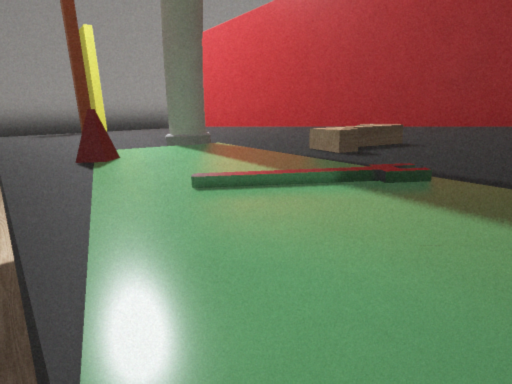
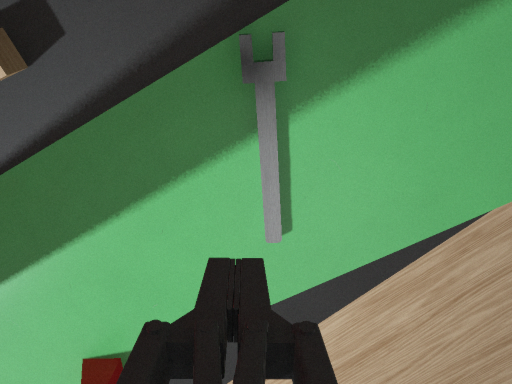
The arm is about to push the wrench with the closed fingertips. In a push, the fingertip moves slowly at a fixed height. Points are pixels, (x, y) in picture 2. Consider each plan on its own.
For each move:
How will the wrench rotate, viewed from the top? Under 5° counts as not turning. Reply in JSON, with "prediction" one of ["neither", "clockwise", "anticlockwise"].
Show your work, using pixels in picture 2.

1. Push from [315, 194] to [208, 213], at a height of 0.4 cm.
Center of mass: [267, 139]
Looking along the push, its line passes 5.4 cm left of the center of mass.
Pushing on the left turns it clockwise.
Answer: {"prediction": "clockwise"}

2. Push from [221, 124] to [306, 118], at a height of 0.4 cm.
Center of mass: [267, 139]
Looking along the push, its line passes 1.5 cm left of the center of mass.
Pushing on the left turns it clockwise.
Answer: {"prediction": "clockwise"}

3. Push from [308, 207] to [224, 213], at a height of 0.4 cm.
Center of mass: [267, 139]
Looking along the push, its line passes 6.2 cm left of the center of mass.
Pushing on the left turns it clockwise.
Answer: {"prediction": "clockwise"}
